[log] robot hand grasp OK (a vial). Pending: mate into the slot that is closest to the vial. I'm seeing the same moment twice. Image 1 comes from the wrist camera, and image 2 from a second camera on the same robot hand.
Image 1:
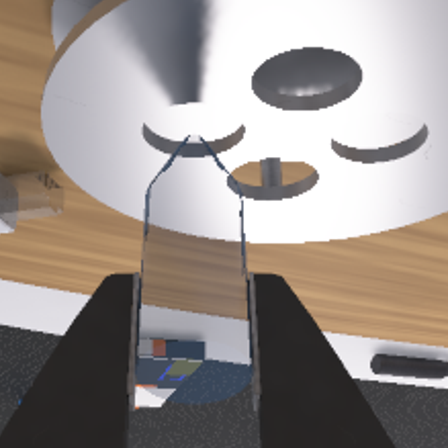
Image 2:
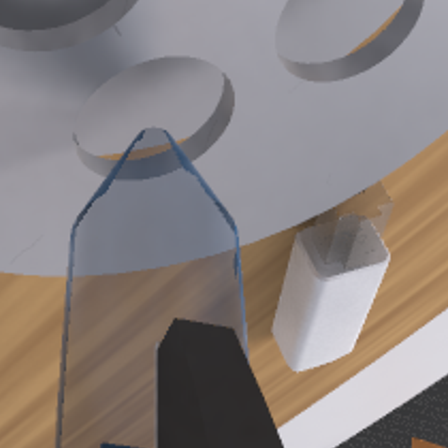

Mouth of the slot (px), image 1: [193, 132]
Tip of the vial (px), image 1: [194, 143]
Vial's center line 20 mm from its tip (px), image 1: [194, 224]
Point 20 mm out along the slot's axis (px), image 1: [194, 232]
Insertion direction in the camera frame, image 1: [-0.01, -0.87, 0.49]
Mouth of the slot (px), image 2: [155, 122]
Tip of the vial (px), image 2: [154, 141]
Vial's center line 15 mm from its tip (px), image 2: [154, 246]
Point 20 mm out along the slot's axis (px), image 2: [220, 264]
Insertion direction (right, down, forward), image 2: [-0.31, -0.76, 0.57]
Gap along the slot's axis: 3 mm
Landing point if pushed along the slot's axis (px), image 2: [145, 122]
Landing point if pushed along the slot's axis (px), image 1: [193, 128]
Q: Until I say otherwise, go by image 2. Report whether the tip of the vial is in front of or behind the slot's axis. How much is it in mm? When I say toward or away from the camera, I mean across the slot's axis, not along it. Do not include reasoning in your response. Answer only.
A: 1 mm in front
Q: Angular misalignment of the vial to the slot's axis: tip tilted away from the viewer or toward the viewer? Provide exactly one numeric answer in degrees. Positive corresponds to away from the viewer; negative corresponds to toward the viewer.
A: +10
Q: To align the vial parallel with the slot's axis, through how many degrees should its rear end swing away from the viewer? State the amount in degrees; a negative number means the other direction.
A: +10
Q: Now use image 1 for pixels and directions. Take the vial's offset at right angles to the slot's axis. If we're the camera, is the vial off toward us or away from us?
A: toward us
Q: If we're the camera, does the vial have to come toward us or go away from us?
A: away from us
